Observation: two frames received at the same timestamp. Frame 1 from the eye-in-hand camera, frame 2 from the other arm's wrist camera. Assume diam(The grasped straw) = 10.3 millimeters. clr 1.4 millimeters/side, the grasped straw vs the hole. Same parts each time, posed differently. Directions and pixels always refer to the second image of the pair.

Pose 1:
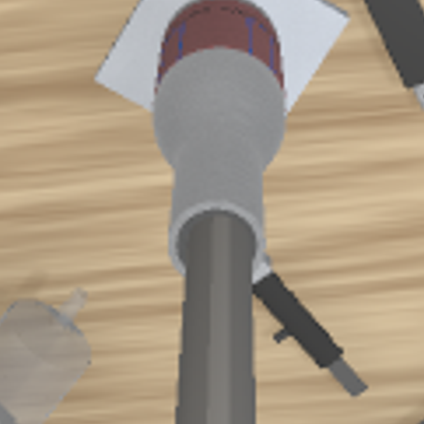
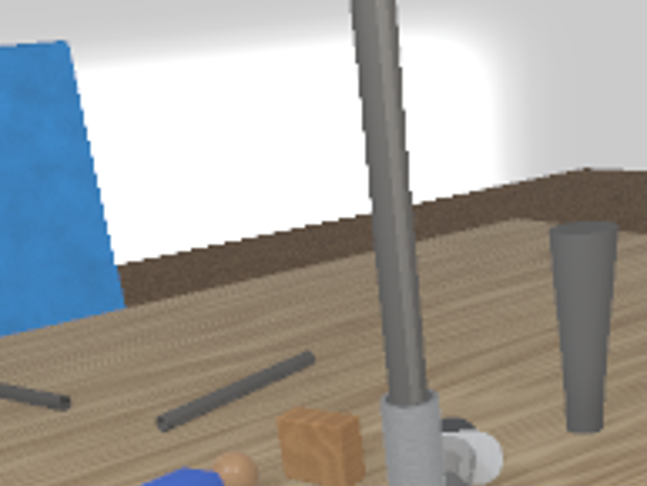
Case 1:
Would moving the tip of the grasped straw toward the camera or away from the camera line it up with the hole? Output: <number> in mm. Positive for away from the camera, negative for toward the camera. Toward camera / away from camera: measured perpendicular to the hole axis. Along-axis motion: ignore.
0.5
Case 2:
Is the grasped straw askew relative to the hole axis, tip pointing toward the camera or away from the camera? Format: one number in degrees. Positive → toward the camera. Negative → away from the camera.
0
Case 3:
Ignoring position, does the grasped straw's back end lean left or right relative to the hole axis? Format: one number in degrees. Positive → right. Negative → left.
0
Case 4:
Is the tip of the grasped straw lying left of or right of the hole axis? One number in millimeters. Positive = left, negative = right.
0.2
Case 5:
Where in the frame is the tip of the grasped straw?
(408, 397)
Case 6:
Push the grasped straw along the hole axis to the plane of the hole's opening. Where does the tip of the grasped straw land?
(408, 398)

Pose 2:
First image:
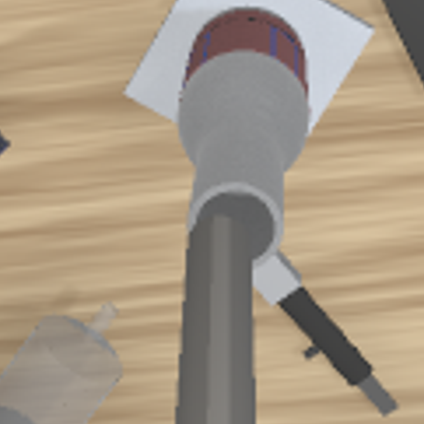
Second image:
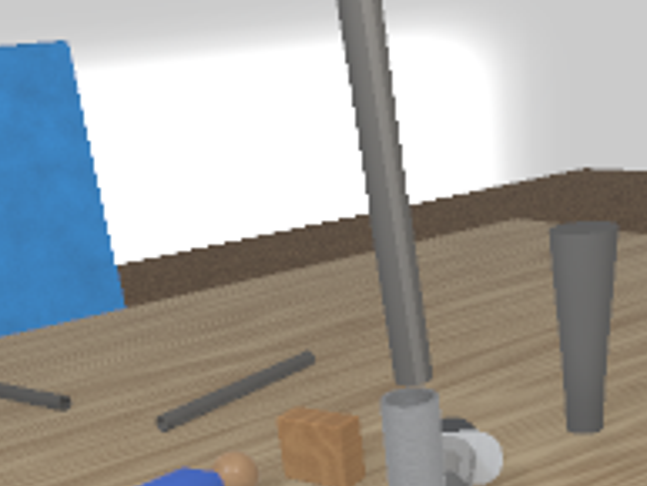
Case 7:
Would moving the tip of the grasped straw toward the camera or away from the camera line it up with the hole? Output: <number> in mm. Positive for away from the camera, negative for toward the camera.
-2.1
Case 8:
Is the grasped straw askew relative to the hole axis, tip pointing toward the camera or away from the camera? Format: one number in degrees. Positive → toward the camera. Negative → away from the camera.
2
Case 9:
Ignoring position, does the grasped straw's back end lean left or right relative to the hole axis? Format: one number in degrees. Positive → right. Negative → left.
-3
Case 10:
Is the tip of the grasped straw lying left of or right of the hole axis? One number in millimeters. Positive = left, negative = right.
-1.7
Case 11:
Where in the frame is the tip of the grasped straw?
(414, 379)
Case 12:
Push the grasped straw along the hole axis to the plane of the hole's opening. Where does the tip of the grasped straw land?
(415, 394)

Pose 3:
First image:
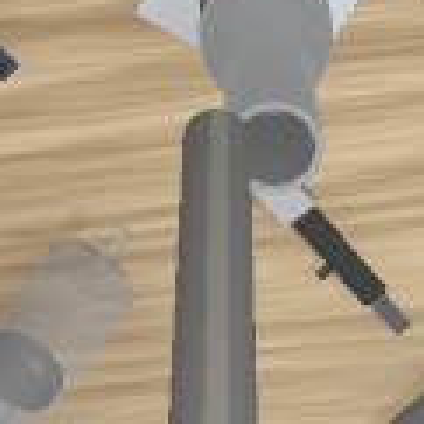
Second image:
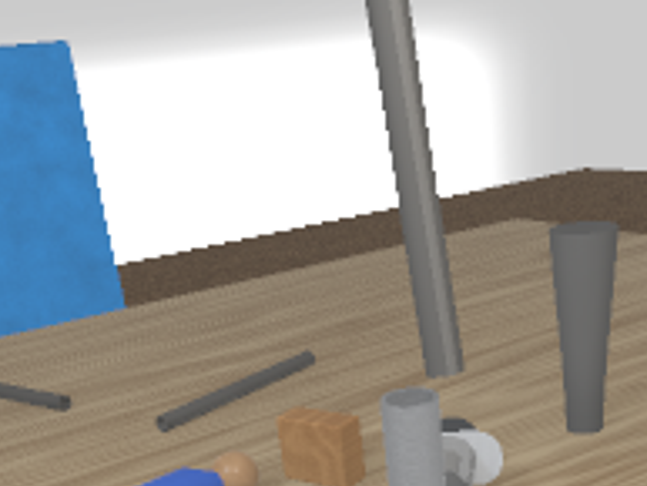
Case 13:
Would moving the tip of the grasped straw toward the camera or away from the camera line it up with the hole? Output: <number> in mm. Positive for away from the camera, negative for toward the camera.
-0.3
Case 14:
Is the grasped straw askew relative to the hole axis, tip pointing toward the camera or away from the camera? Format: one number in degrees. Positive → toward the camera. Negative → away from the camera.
9
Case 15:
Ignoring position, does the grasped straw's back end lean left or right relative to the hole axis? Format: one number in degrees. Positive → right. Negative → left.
-5
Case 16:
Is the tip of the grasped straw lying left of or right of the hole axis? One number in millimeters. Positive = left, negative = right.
-10.1
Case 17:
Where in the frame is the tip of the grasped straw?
(445, 373)
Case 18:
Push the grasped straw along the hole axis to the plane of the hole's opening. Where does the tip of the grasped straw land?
(447, 393)

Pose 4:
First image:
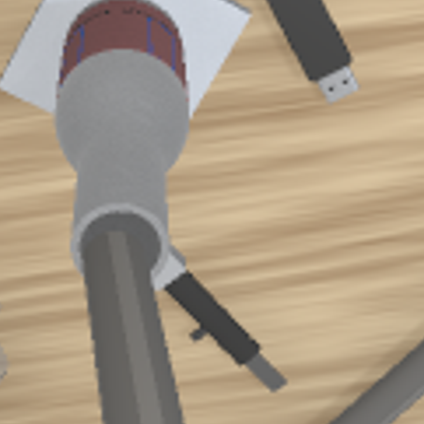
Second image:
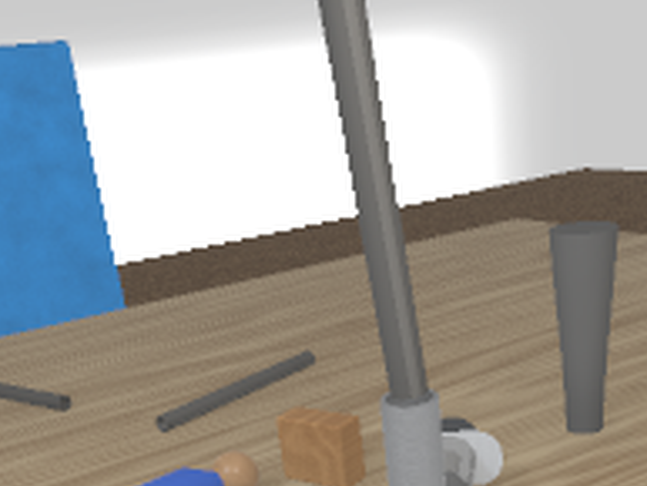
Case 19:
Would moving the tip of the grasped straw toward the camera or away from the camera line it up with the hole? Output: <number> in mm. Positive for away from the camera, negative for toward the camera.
-1.9
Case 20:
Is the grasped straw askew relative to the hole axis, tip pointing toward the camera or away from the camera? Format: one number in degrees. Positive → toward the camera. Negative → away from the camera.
-3
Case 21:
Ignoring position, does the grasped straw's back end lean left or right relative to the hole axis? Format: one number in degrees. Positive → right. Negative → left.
-4
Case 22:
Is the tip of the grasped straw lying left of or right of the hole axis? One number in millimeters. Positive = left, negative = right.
-0.2
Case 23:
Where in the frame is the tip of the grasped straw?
(409, 391)
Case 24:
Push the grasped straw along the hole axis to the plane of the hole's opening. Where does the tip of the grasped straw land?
(409, 395)

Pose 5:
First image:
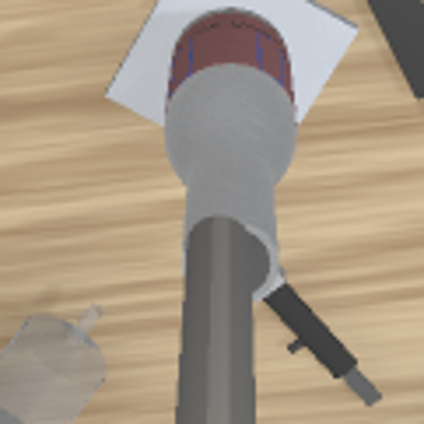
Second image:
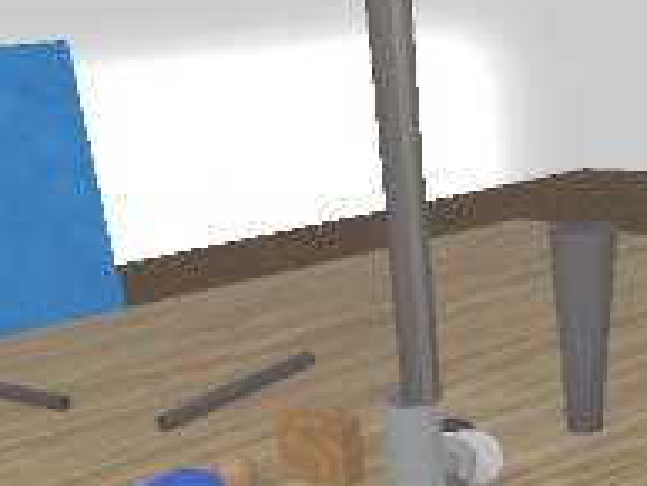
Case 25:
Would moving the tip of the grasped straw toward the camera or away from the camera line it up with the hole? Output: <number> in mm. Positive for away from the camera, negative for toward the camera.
2.5
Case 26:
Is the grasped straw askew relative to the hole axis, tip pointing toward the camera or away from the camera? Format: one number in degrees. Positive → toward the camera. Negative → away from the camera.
0
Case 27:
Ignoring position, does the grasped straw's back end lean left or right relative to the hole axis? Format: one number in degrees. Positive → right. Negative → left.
0
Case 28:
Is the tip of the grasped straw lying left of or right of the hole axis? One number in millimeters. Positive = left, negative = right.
-3.3
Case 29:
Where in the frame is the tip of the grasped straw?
(421, 399)
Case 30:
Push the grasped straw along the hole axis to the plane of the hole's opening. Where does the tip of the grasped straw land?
(421, 399)
